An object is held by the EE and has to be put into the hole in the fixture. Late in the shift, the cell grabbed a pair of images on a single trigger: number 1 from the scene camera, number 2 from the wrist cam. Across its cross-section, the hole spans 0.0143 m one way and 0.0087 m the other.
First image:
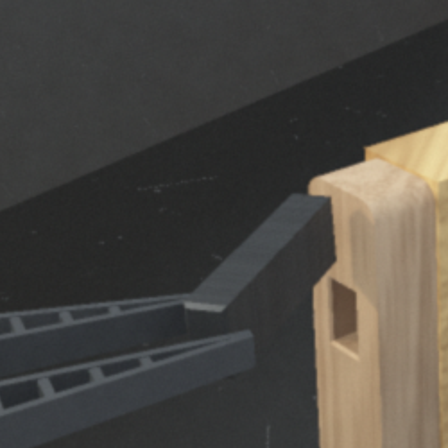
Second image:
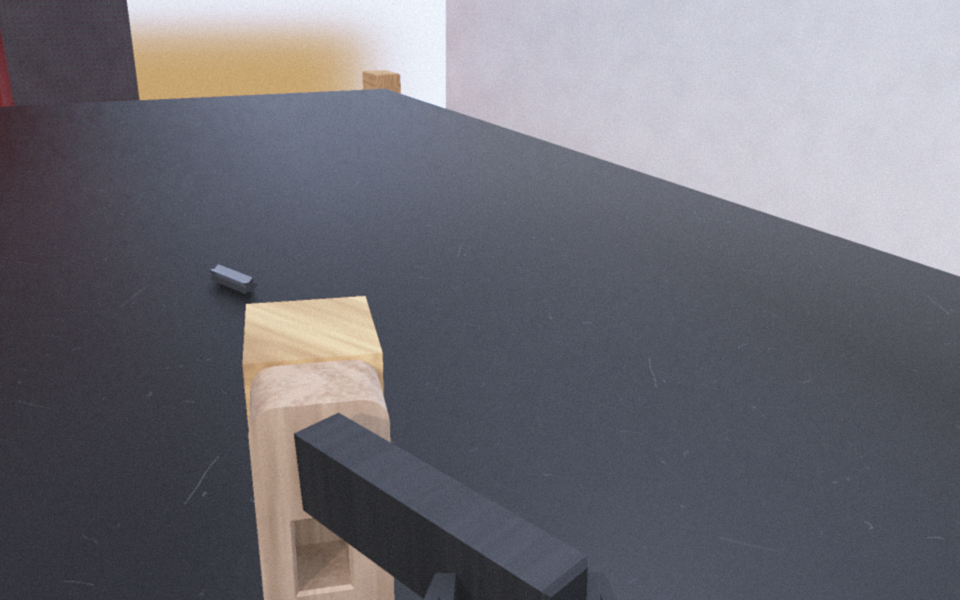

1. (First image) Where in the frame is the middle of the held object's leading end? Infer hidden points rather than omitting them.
x=316, y=225
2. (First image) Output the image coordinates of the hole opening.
x=342, y=318
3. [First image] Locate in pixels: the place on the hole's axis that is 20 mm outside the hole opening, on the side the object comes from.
x=260, y=349
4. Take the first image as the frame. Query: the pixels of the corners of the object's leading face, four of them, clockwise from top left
x=298, y=195, x=329, y=198, x=334, y=255, x=303, y=252
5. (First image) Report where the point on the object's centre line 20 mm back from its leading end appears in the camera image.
x=275, y=269
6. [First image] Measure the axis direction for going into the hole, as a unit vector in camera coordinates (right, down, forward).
[0.79, -0.20, 0.58]
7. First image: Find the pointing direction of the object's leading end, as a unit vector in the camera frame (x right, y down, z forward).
[0.34, -0.29, 0.89]
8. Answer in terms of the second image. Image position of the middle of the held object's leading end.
x=317, y=459
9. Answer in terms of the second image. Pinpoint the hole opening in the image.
x=323, y=555
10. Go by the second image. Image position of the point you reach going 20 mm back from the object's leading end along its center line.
x=403, y=515
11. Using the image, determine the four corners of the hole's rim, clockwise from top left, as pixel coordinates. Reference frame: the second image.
x=293, y=523, x=347, y=517, x=350, y=586, x=299, y=593
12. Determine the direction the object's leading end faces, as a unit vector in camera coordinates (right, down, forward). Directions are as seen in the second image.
[-0.71, -0.26, 0.65]
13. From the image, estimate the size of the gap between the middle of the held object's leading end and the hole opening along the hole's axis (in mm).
5.5
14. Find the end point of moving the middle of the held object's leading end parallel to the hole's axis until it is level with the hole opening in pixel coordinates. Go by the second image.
x=315, y=441
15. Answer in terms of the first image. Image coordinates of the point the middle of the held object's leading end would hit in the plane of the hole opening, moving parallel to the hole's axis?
x=338, y=217
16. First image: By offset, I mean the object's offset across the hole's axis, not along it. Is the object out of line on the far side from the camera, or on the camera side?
On the camera side, 11.4 mm.
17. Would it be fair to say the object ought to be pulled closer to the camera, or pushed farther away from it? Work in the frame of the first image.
pushed
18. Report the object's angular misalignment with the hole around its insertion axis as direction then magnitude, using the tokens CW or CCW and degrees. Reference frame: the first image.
CCW 2.7
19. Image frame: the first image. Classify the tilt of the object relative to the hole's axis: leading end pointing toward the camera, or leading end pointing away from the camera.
away
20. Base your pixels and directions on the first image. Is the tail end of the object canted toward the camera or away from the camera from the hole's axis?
toward
